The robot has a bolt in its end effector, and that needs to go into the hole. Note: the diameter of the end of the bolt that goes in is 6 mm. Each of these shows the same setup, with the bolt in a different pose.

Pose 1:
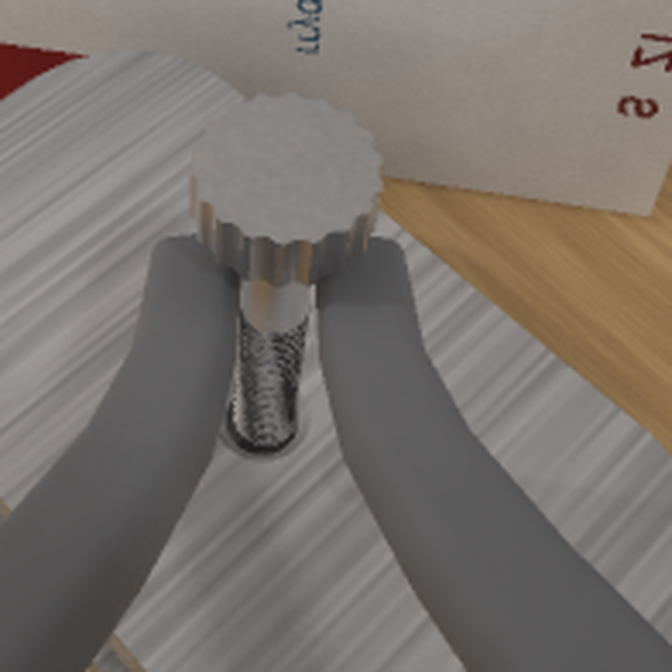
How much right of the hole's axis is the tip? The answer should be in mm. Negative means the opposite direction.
0.2
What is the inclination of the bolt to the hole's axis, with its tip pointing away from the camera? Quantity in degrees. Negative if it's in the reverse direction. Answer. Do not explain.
-3
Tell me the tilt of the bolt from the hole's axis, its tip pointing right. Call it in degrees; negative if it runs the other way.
-2
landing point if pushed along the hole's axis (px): (263, 450)
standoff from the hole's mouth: 7.0 mm

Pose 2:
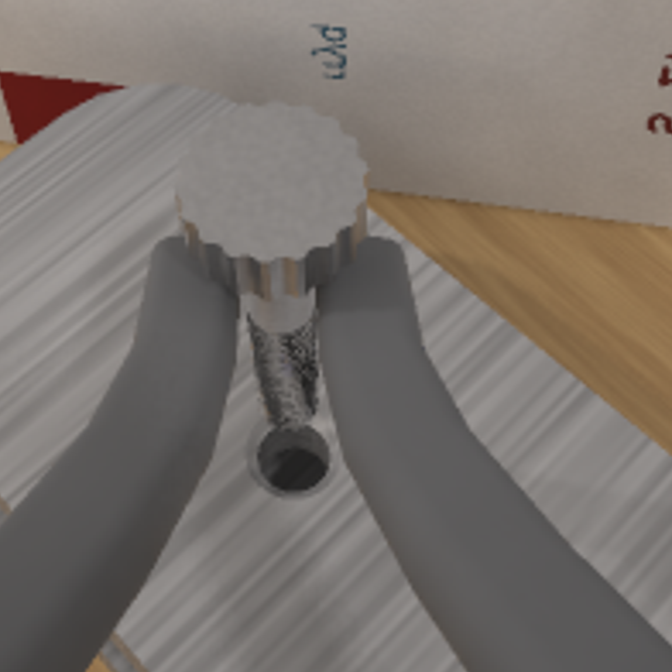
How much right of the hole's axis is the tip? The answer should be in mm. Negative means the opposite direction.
-0.2
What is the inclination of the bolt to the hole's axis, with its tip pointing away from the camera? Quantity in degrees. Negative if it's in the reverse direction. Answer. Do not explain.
0
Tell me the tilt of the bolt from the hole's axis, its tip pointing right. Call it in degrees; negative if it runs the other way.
0
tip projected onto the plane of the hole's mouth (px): (291, 449)
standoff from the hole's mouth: 10.7 mm

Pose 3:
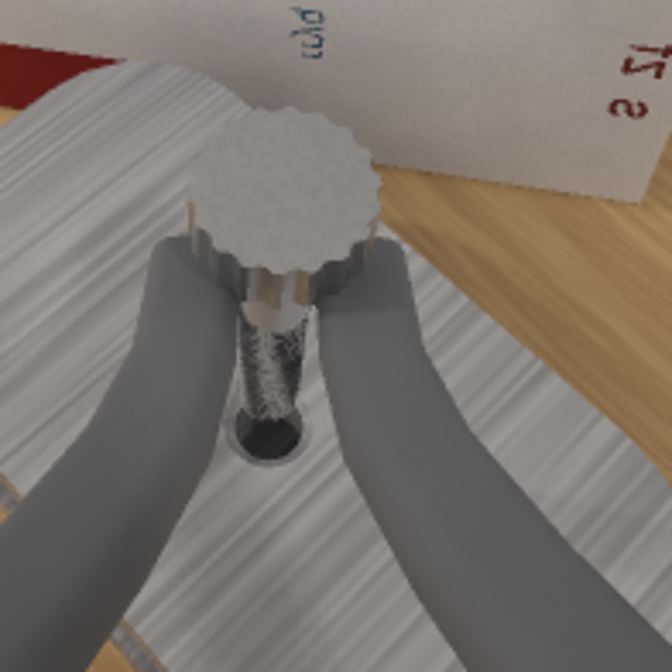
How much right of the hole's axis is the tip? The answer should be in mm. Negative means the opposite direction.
-0.1
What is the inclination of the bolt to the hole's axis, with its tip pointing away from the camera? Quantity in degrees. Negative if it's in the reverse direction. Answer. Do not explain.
0
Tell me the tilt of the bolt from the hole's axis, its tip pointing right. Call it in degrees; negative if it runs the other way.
-2
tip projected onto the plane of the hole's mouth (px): (268, 456)
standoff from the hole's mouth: 17.1 mm

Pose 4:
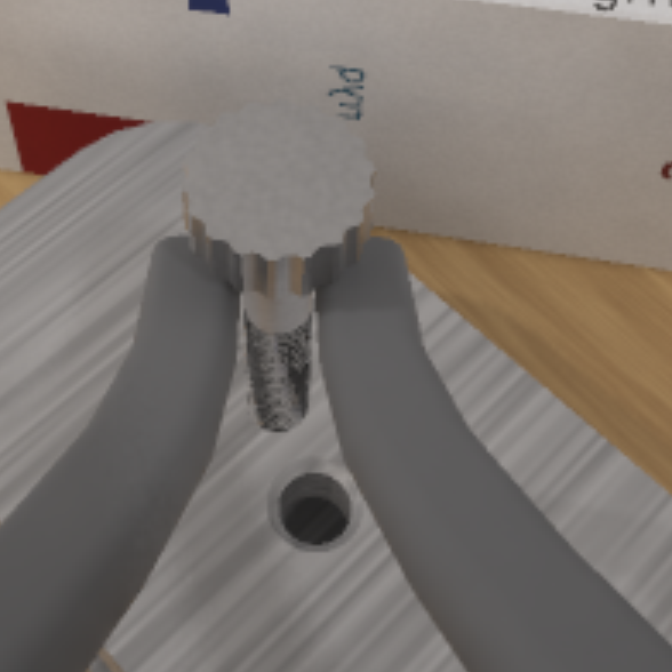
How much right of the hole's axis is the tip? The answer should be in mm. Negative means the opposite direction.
-3.9
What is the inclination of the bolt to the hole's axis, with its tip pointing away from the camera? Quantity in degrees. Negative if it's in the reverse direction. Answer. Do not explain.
0
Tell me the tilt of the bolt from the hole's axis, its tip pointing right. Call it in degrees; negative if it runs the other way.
0
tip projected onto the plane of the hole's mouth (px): (277, 462)
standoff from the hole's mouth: 13.4 mm

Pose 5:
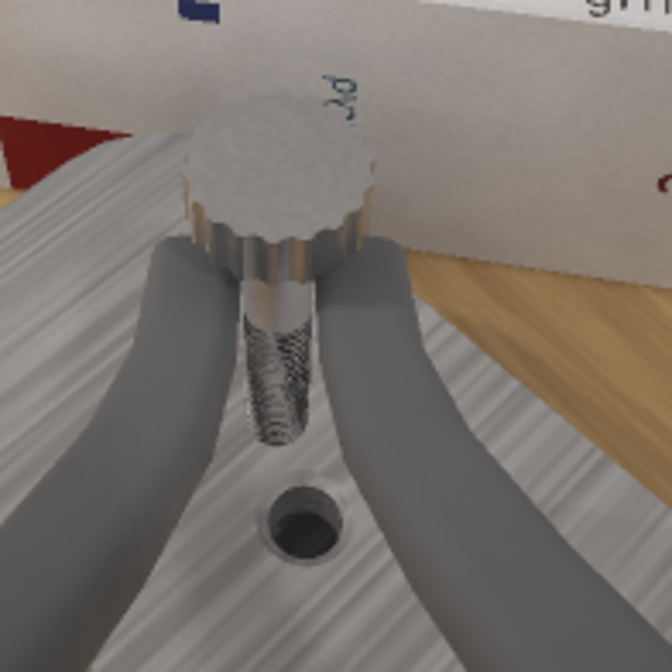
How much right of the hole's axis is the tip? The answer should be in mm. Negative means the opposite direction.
-2.9
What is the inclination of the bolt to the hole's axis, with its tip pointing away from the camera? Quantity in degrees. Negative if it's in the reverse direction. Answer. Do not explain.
-2
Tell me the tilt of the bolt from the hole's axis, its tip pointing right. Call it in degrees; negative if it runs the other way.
0
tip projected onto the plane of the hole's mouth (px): (276, 472)
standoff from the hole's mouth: 11.5 mm

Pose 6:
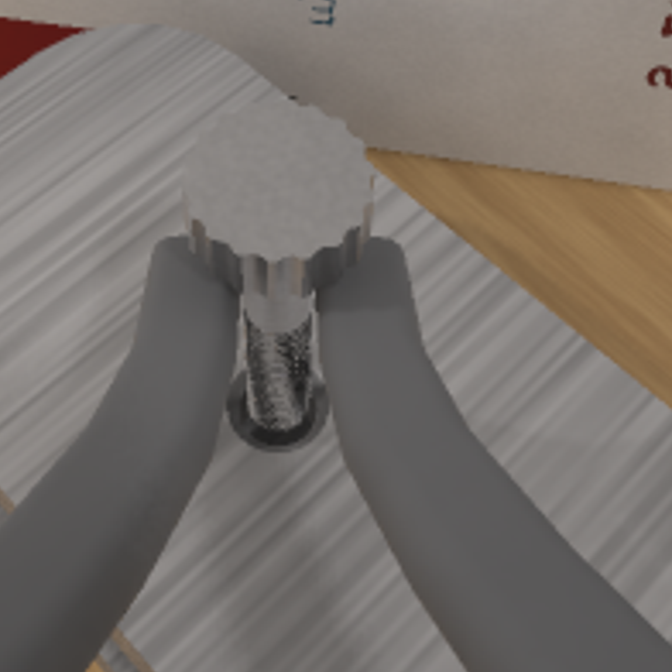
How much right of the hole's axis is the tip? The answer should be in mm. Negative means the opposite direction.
0.0
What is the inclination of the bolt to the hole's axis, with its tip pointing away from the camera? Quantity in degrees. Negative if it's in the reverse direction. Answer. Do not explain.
0
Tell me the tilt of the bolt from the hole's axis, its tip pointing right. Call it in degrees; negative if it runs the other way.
0
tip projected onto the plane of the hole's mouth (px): (277, 403)
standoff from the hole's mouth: 0.1 mm

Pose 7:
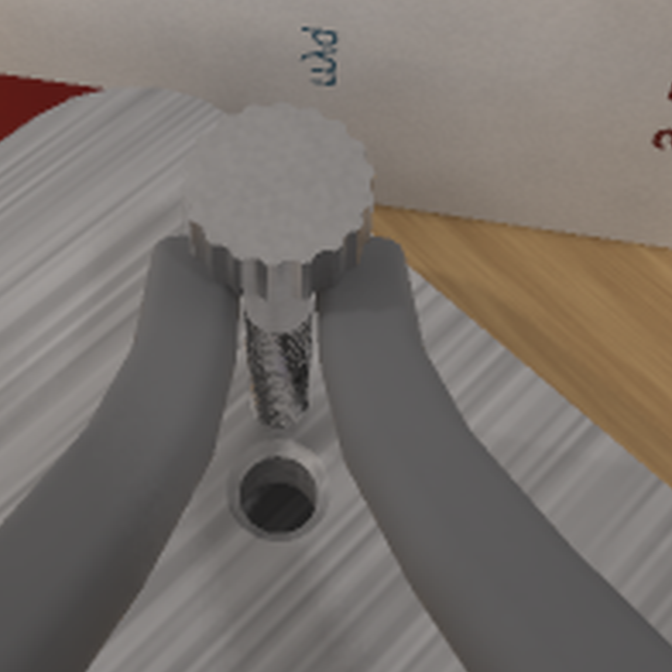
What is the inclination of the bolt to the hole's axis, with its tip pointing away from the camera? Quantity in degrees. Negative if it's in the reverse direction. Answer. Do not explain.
1
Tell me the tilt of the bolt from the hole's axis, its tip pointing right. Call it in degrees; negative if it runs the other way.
0
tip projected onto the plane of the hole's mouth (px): (278, 413)
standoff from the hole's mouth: 3.0 mm

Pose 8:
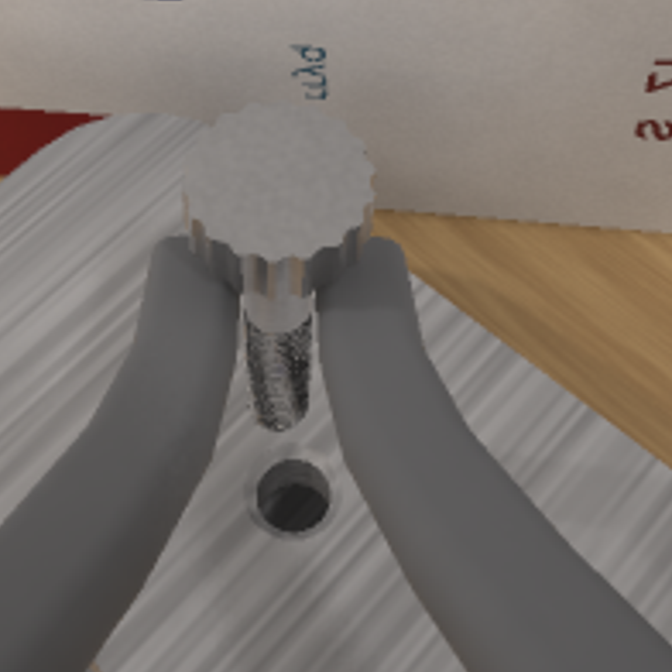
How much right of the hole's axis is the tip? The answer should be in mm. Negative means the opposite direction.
-0.6
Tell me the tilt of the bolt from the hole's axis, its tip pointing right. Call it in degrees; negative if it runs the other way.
-3
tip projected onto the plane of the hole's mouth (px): (282, 445)
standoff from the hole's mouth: 9.6 mm
